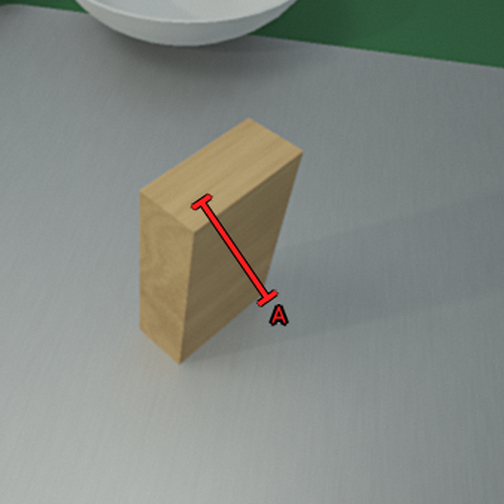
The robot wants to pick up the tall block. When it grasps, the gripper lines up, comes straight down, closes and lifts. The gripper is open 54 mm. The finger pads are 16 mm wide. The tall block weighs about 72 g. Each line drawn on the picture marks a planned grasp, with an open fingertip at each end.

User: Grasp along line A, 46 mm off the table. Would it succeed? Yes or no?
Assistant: Yes
